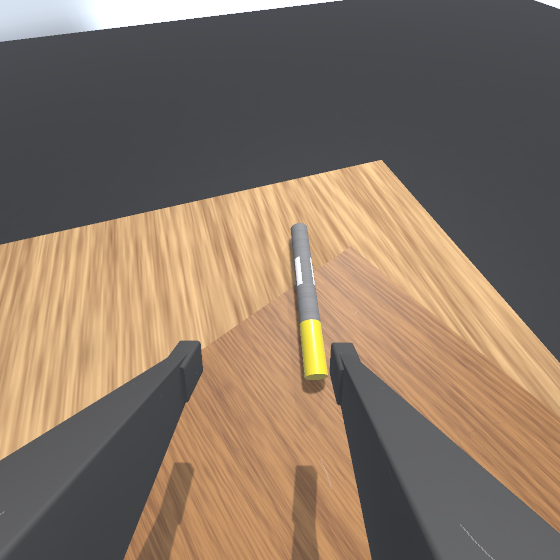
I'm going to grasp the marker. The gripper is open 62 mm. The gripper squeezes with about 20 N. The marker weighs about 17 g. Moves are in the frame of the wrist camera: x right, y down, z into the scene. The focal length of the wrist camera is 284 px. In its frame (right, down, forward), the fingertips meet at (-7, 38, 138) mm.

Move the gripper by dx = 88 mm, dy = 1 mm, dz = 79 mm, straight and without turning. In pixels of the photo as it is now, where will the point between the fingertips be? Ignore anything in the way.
(386, 331)

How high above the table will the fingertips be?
6 mm

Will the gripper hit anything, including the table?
Yes.

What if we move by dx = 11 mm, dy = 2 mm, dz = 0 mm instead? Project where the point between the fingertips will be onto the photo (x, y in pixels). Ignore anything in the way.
(288, 361)

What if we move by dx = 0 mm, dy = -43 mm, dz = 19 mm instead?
(267, 270)
